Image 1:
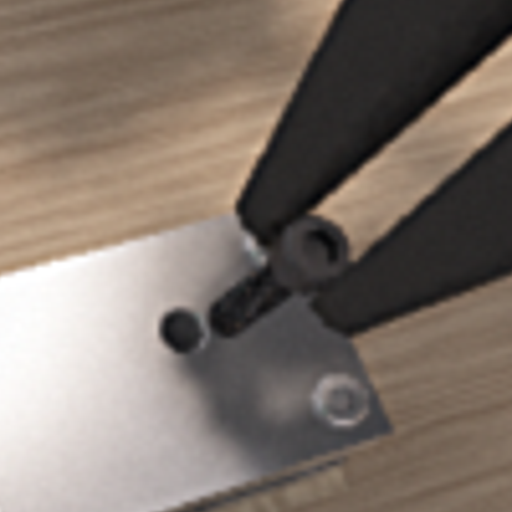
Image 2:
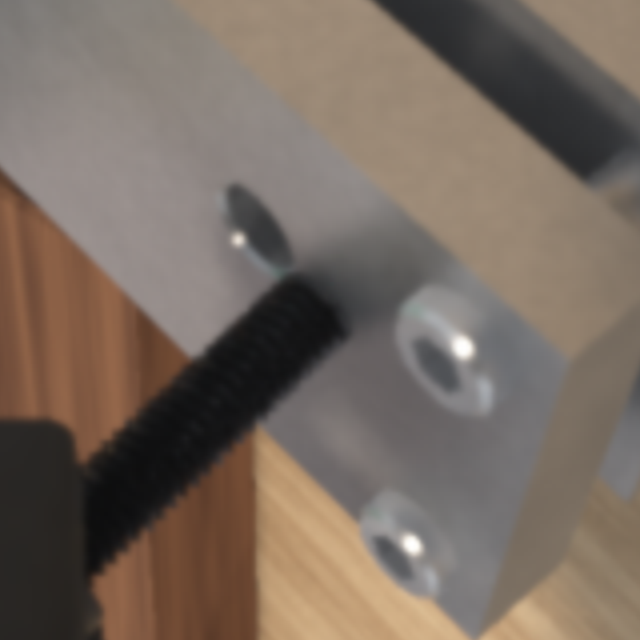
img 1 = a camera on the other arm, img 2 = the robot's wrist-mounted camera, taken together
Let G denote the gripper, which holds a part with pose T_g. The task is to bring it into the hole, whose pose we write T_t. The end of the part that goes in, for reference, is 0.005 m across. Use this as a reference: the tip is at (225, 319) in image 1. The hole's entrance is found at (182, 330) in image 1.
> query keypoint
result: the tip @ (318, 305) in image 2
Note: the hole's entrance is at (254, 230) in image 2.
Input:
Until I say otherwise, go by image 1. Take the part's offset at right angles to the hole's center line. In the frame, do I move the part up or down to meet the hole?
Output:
down
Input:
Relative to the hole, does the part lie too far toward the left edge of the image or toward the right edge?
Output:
It lies too far toward the right edge.
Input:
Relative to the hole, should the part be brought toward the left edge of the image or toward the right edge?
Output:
It should be brought toward the left edge.
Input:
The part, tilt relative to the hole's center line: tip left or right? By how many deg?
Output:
Left, 5.6°
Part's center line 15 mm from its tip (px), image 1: (283, 275)
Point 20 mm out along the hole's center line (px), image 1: (240, 259)
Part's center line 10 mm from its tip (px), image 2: (181, 434)
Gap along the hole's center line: 0.04 cm
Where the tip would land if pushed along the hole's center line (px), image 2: (324, 300)
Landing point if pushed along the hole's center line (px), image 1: (224, 320)
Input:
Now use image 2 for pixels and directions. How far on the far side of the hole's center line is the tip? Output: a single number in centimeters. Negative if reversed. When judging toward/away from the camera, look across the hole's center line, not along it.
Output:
-0.18
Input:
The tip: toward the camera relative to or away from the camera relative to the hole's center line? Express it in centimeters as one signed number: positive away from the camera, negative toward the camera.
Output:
-0.18
